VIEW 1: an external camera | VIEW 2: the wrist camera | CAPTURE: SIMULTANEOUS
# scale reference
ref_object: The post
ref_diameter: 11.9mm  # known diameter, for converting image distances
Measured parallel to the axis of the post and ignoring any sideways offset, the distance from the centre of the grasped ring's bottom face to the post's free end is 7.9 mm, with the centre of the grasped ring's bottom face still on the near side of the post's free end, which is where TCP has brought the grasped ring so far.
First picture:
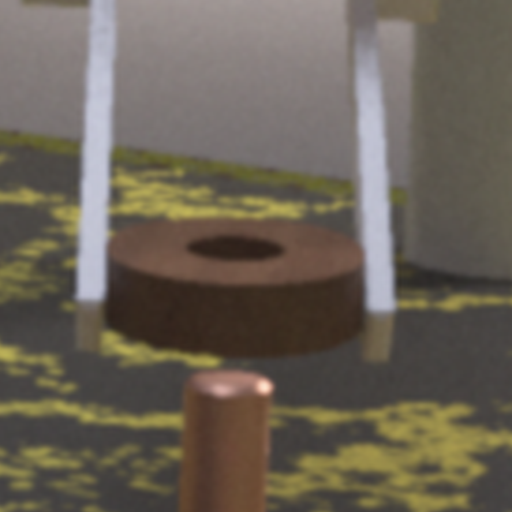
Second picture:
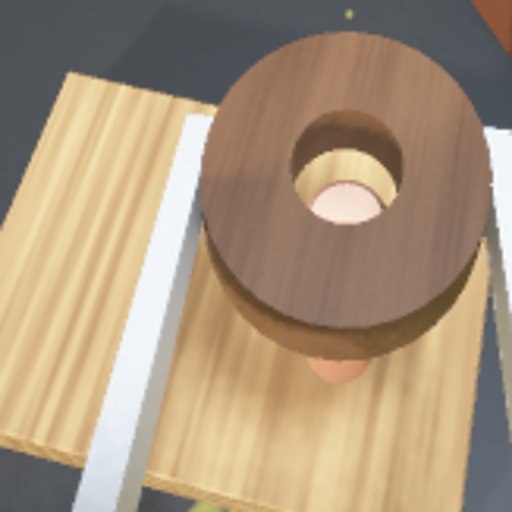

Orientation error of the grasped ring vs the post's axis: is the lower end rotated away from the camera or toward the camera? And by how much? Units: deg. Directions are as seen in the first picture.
5.6° away
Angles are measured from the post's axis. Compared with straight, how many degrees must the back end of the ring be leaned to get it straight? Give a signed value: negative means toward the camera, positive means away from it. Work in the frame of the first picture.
+5.6°
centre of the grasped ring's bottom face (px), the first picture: (233, 321)
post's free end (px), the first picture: (228, 378)
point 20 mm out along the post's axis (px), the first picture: (234, 234)
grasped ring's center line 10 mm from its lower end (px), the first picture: (235, 251)
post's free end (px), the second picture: (346, 224)
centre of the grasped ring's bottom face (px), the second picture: (344, 202)
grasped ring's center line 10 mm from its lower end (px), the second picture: (347, 165)
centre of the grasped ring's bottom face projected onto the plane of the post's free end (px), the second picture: (343, 224)
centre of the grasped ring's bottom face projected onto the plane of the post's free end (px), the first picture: (230, 378)
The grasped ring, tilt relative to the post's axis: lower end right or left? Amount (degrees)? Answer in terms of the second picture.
0.8° left
